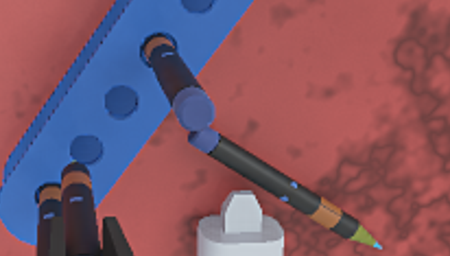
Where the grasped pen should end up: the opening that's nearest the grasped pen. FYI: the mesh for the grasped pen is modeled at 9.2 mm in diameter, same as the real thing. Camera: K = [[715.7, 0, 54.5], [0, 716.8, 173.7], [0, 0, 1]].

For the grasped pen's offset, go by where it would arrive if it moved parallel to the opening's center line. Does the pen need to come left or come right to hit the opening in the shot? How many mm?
Right, 4.2 mm
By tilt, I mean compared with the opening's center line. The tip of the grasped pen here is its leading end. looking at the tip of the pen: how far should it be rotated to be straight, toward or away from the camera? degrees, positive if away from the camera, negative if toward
-4°
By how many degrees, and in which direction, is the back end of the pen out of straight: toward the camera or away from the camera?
4°, toward the camera
